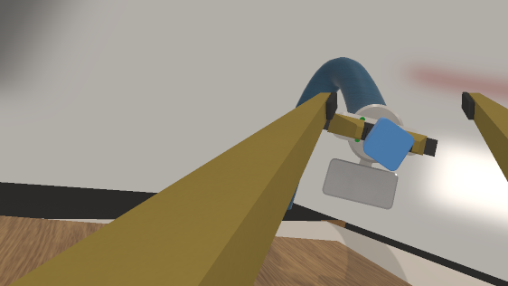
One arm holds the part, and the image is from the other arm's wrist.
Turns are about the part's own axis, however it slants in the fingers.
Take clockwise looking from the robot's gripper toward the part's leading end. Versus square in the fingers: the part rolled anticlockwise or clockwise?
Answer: Anticlockwise
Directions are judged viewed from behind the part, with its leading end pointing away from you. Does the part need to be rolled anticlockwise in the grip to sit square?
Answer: No
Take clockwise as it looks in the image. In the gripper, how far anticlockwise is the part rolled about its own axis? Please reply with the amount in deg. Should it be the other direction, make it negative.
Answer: -21
